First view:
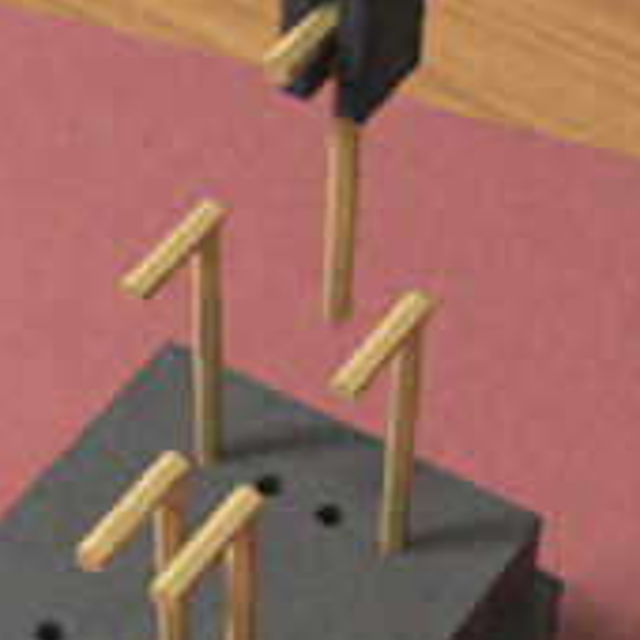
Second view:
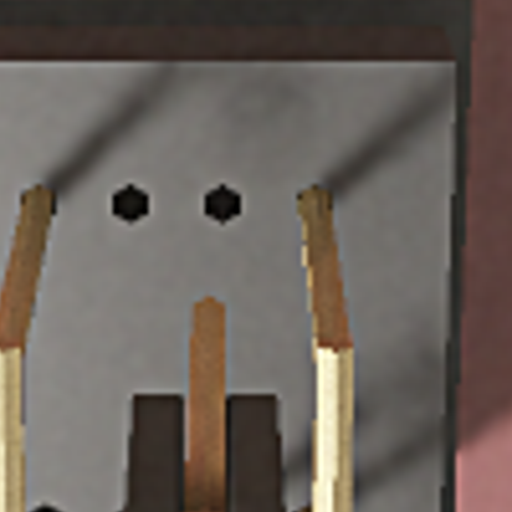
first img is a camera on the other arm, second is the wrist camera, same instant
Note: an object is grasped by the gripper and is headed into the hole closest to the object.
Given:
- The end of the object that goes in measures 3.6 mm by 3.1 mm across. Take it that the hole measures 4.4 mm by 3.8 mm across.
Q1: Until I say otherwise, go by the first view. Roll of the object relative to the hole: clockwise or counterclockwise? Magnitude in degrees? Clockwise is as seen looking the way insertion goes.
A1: Can't tell exactly from this view: probably between 7° clockwise and 30° counterclockwise. I'd look again from closer, or from another side.

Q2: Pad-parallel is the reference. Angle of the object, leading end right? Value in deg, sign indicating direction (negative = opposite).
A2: 1

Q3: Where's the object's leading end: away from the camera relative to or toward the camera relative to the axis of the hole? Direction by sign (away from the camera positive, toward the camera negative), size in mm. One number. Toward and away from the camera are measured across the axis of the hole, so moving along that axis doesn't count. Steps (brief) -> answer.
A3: The first view: leading end at [336, 317], hole at [331, 514]
The second view: leading end at [208, 312], hole at [222, 204]
Let g be the gap along the axis, d the offset away from the first view's camera, and s the offset to the right in the first view
s ≈ -0.4 mm
In the first view it looks 24.4 mm out along the axis: 0.68 g + 0.74 d = 24.4
In the second view it looks 10.0 mm out along the axis: 0.34 g - 0.82 d - 0.46 s = 10.0
Solving: g = 33.7 mm, d = 2.0 mm
Answer: 2.0

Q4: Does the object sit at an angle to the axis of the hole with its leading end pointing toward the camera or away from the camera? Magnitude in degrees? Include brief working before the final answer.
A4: If it were straight, the object would be seen about 47° from end-on
It's seen about 48° from end-on
Its back end leans 48 - 47 = 1° away from the camera, so its leading end points toward the camera
Answer: toward, 1°

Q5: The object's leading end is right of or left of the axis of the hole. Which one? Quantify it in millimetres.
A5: left, 0.4 mm

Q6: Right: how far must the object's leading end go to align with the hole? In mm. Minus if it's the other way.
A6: 0.4
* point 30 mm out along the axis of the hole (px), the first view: [338, 351]
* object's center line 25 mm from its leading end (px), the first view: [345, 152]
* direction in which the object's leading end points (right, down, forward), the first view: [-0.06, 0.58, 0.81]
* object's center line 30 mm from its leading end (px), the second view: [206, 451]
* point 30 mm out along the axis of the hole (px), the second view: [223, 313]
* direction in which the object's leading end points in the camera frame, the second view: [0.01, -0.27, 0.96]
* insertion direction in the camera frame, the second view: [0.00, -0.30, 0.95]
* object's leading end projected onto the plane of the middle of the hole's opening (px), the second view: [209, 190]
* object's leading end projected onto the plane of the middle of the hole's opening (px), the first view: [328, 503]

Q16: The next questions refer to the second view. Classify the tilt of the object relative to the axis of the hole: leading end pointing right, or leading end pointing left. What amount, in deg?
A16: 0°

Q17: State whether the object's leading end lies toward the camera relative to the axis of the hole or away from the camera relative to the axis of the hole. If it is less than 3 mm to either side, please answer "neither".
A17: neither
